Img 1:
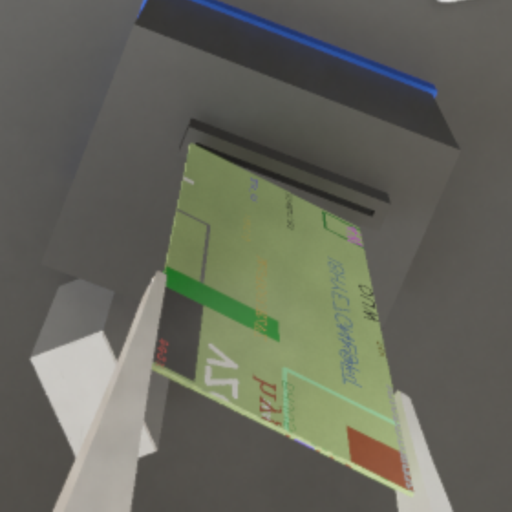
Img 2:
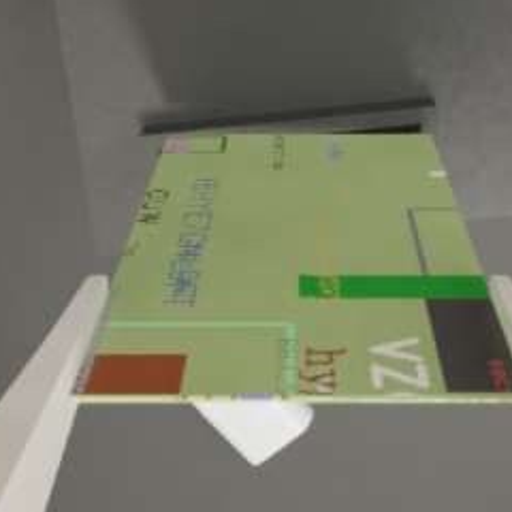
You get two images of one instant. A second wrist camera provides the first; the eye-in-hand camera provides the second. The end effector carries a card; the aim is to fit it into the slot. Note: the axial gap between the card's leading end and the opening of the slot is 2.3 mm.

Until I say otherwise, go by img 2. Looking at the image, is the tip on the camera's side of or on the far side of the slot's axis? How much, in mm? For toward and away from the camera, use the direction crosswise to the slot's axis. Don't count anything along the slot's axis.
camera's side, 2 mm
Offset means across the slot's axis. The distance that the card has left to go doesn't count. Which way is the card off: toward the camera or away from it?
Toward the camera, 2 mm.
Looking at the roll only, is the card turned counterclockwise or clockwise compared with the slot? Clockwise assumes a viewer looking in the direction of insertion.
clockwise
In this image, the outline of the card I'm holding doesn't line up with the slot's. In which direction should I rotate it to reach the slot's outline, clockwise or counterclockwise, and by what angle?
Counterclockwise, 6.1°.
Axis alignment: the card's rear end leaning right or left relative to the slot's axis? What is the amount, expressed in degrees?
left, 0.2°
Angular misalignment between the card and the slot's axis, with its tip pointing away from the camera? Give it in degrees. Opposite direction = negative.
0.0
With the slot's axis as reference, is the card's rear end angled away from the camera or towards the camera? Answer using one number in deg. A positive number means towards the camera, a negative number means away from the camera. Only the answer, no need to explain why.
0.0
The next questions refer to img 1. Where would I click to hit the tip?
[274, 186]
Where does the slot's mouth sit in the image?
[284, 179]
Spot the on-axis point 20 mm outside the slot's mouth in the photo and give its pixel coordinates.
[286, 217]
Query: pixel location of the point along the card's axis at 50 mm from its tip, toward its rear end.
[277, 300]
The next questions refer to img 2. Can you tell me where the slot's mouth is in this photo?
[289, 141]
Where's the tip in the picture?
[299, 136]
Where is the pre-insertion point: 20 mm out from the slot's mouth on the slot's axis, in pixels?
[288, 180]
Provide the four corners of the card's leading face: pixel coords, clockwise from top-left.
[175, 134], [424, 134], [424, 138], [175, 138]
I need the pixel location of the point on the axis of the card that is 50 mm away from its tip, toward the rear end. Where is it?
[299, 253]
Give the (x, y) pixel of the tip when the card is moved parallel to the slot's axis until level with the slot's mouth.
[299, 132]
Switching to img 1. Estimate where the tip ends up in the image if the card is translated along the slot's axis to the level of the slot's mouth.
[274, 182]
